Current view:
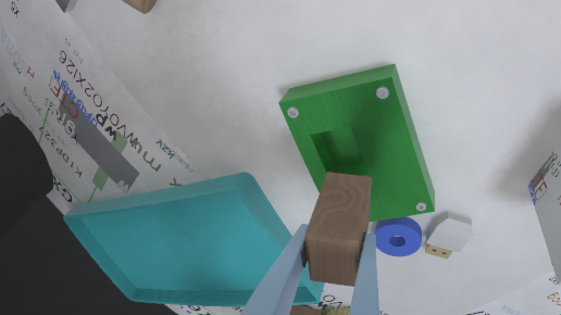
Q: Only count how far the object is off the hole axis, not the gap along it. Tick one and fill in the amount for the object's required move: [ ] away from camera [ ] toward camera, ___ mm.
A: Toward camera, 6 mm
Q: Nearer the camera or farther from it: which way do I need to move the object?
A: Nearer the camera.
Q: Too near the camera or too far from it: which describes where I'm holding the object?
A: Too far from it.
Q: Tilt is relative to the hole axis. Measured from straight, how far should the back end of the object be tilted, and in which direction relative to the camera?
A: 2°, away from the camera
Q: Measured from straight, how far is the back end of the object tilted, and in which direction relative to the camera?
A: 2°, toward the camera
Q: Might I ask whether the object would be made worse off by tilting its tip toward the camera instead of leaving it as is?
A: No
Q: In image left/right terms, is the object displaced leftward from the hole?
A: No
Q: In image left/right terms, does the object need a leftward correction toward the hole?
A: Yes
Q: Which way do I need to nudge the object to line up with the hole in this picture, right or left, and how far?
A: Left, 9 mm
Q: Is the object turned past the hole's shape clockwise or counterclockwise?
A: clockwise
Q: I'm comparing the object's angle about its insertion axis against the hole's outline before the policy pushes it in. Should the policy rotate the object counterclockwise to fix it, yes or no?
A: Yes.
